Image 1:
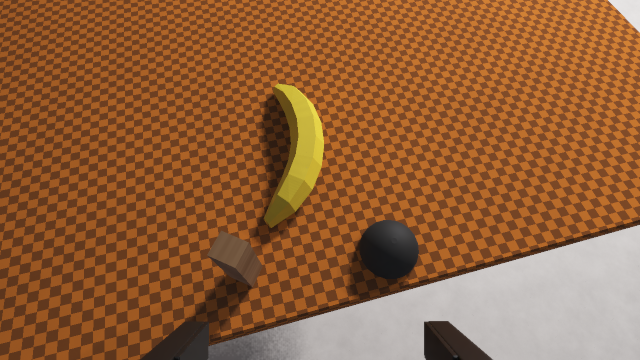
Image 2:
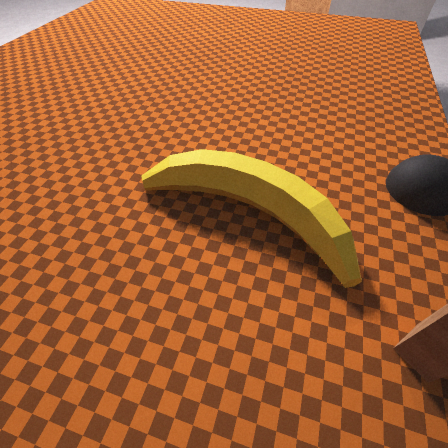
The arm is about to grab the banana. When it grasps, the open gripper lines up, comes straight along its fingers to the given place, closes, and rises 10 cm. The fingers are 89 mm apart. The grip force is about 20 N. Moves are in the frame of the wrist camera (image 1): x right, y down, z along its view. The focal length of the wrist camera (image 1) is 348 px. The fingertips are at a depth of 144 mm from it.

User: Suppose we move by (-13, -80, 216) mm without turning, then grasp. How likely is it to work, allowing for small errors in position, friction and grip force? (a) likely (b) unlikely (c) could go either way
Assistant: a

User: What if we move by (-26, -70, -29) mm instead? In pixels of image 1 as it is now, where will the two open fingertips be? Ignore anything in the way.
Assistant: (102, 167) and (371, 168)

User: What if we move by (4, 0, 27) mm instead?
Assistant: (234, 314) and (415, 313)
